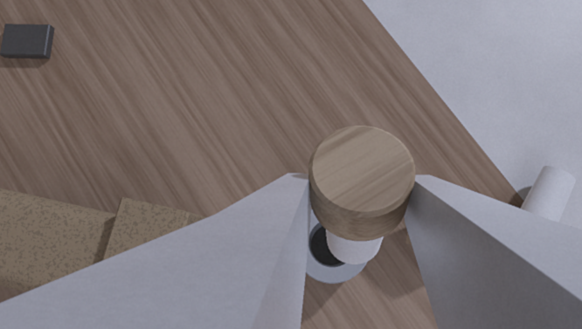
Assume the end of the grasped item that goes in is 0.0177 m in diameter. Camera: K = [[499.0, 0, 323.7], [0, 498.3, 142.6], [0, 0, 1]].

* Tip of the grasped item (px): [353, 238]
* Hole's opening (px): [332, 242]
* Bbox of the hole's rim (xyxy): [308, 218, 356, 267]
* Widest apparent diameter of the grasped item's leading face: 54 px
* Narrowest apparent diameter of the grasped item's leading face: 50 px
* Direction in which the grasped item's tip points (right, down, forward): [0.00, 0.55, 0.83]
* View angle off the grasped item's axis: 23.1 degrees
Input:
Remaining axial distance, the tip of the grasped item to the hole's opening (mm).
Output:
Can't tell exactly when looking along the axis: about 29 to 50 mm. A side view would settle it.
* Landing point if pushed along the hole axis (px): [347, 241]
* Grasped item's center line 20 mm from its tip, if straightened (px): [358, 236]
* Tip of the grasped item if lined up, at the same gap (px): [334, 239]
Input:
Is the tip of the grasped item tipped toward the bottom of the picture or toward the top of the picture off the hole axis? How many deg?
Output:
21.2 degrees down
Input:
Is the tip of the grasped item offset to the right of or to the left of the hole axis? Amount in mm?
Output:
5.9 mm right
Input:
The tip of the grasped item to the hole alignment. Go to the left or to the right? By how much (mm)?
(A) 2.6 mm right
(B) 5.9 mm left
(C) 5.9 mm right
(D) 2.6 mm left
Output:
B
